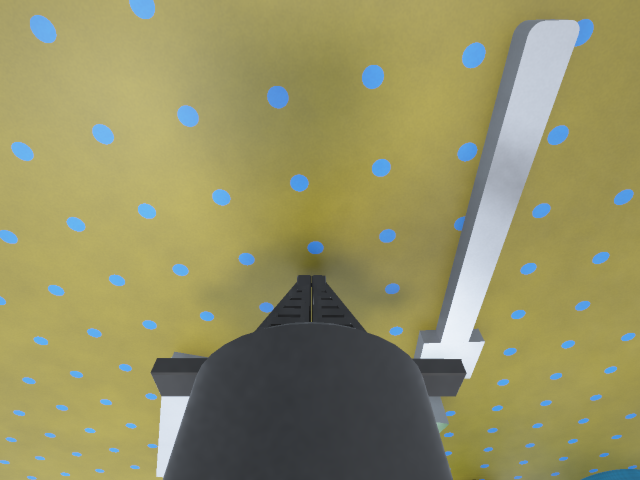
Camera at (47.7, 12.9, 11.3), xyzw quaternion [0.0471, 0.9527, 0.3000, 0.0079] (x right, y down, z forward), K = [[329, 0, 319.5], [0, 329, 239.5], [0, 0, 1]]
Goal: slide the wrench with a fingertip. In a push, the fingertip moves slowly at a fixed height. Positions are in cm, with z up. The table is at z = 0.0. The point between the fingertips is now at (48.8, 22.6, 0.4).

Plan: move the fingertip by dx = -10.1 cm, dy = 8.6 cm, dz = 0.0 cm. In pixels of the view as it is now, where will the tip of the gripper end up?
(502, 377)

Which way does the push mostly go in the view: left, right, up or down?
right

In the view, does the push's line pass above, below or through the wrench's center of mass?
Below it

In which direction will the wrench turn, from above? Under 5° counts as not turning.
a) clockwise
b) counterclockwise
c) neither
b
